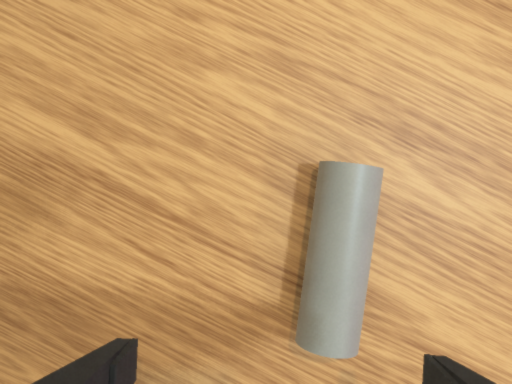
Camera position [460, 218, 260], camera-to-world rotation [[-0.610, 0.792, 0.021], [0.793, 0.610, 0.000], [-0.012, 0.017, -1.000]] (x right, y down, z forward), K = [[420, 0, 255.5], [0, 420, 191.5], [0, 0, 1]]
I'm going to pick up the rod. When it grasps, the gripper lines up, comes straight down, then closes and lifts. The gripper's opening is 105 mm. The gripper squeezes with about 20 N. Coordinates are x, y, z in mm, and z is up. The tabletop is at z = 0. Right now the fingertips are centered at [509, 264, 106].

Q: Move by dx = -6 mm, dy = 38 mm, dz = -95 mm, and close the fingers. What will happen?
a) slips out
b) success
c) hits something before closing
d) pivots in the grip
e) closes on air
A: b

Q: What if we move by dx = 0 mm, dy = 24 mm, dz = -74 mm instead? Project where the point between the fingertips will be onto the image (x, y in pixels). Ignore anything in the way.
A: [308, 334]
